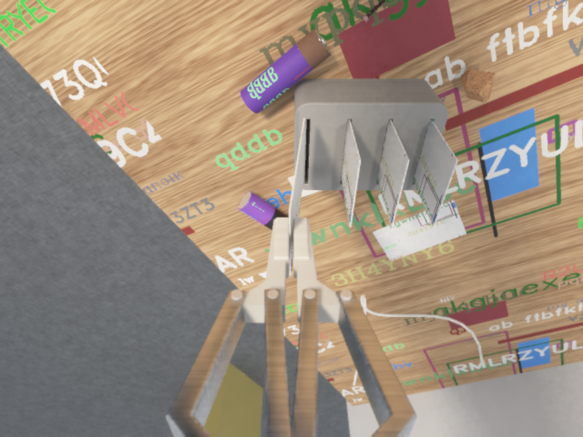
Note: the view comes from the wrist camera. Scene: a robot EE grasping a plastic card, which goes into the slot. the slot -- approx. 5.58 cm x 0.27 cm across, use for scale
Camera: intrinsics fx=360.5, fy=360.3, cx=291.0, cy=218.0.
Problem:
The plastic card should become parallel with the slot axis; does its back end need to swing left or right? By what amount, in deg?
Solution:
right, 6°
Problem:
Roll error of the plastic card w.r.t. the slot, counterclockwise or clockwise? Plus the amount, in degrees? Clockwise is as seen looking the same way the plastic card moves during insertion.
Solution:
0°
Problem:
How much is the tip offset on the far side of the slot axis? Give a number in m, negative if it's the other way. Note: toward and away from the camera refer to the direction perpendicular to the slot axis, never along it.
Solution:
-0.0109
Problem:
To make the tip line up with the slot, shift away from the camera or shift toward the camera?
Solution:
away
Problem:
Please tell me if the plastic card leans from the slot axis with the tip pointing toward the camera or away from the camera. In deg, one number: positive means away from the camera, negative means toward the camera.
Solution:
-4
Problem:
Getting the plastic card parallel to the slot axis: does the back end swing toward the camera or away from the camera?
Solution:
toward
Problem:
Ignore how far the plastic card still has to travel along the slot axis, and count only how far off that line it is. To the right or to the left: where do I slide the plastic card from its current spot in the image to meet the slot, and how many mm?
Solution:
To the right, 2.7 mm
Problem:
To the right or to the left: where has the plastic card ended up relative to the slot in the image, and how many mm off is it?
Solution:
To the left, 2.7 mm
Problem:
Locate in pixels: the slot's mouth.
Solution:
[307, 154]
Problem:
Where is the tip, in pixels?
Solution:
[303, 152]
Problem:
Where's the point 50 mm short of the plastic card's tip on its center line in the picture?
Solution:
[296, 200]
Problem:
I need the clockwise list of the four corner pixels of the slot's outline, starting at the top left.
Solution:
[306, 119], [310, 119], [308, 184], [304, 184]
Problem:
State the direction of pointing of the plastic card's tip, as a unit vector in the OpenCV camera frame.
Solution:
[0.11, -0.71, 0.70]
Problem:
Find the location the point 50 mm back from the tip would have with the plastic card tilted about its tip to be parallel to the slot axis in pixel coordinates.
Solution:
[305, 196]
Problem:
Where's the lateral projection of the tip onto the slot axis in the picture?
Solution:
[308, 165]
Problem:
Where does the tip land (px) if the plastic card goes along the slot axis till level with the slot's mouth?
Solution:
[303, 141]
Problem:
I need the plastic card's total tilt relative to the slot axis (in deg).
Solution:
7°
